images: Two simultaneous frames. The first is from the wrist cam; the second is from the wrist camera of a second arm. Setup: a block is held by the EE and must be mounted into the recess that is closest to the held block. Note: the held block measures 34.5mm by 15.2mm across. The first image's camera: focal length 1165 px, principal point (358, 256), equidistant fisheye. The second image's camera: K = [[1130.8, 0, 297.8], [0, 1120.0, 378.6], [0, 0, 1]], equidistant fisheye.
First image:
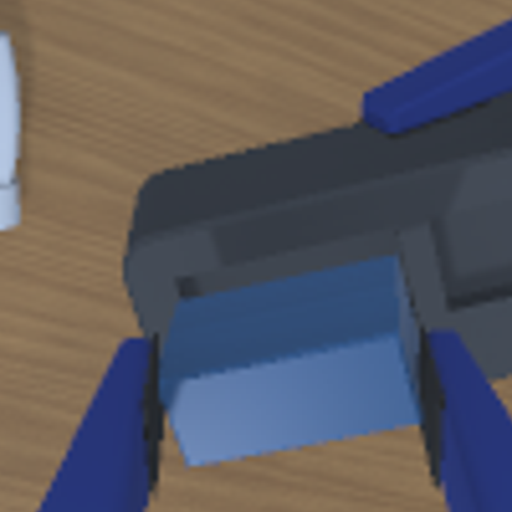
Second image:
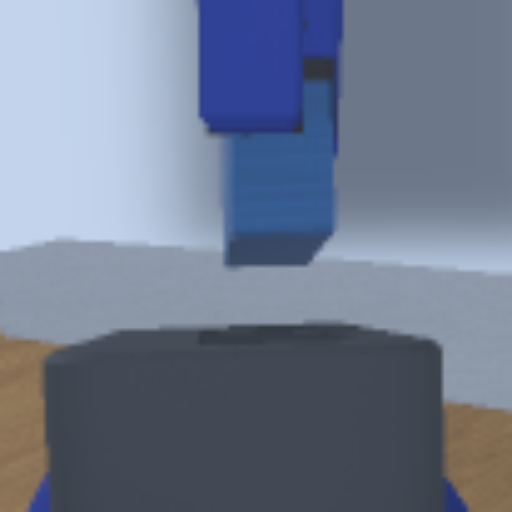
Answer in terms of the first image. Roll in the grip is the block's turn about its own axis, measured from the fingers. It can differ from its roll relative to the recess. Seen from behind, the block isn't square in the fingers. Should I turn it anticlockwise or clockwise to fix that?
clockwise
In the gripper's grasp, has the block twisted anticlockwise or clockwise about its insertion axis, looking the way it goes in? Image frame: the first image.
Anticlockwise
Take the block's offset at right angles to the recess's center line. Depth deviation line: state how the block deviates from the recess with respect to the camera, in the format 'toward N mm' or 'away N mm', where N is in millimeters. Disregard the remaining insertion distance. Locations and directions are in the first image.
toward 3.2 mm
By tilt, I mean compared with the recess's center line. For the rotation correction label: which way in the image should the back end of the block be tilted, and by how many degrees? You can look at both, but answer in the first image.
Right, 6°
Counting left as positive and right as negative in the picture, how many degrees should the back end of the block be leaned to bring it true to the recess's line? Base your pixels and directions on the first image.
-6°
